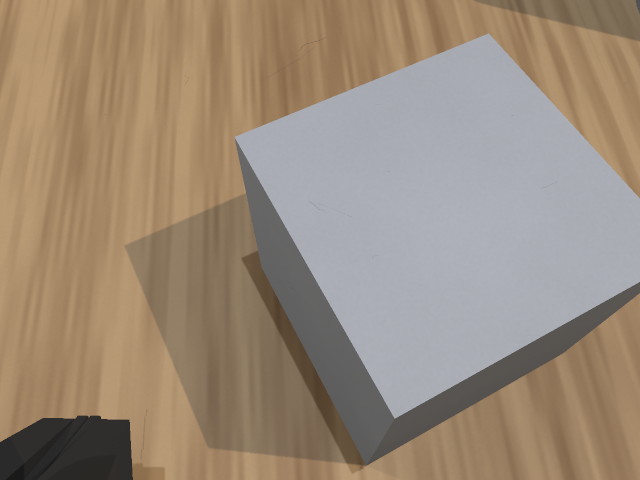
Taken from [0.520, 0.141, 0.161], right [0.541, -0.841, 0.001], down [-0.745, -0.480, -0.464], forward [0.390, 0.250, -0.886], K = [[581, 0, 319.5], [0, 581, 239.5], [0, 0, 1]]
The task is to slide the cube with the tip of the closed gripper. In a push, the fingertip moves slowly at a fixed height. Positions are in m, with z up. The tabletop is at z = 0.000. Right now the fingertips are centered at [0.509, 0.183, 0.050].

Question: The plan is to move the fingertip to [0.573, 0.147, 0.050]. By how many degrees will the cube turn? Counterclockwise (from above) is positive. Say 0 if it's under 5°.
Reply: 18

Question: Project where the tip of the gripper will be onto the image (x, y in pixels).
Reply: [431, 282]

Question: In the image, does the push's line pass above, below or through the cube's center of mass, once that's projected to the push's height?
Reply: Below it
